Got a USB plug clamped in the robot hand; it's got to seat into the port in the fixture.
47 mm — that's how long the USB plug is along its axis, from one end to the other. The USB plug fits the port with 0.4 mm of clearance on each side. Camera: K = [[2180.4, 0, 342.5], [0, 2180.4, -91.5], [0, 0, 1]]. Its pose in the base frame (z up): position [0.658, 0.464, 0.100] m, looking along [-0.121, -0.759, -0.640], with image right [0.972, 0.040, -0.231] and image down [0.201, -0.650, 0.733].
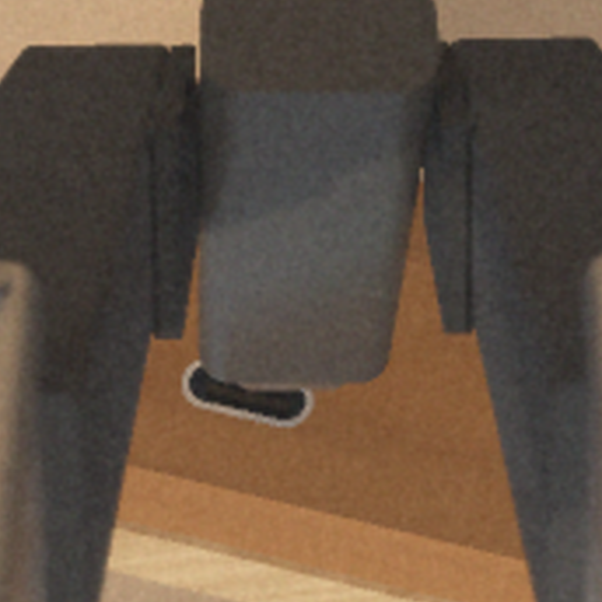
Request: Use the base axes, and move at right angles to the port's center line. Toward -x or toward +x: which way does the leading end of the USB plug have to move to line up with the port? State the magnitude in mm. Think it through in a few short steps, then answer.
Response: Move to the right ≈ -3.2 mm, along [0.97, 0.00, -0.23]
Move further from the camera ≈ 1.2 mm, along [-0.23, 0.00, -0.97]
x: -3.2 × 0.97 + 1.2 × -0.23 = -3.4 mm
Answer: -x, 3.4 mm
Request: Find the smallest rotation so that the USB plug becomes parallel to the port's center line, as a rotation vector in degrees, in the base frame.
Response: [-5, 0, 2]
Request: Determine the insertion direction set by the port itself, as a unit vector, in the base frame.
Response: [0.00, -1.00, 0.00]
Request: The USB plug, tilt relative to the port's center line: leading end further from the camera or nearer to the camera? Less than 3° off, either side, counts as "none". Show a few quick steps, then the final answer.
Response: If it were straight, the USB plug would be seen about 28° from end-on
It's seen about 23° from end-on
Its tail end leans 28 - 23 = 5° nearer to the camera, so its leading end points further from the camera
Answer: Further
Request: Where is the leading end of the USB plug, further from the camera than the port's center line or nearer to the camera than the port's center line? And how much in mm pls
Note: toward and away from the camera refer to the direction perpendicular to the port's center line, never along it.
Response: Nearer, 1.2 mm
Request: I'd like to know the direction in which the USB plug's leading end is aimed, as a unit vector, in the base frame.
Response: [-0.03, -1.00, -0.08]
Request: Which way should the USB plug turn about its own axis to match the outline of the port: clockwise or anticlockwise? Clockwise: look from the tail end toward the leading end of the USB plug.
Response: Clockwise
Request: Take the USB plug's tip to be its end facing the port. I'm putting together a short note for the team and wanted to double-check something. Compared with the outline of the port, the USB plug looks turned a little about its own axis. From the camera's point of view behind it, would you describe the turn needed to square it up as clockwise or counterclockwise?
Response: Clockwise
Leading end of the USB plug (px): (291, 375)
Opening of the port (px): (247, 391)
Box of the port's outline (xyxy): [188, 363, 306, 420]
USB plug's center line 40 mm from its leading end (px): (313, 100)
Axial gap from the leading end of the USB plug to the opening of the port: 4.9 mm
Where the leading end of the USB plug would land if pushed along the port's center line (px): (289, 407)
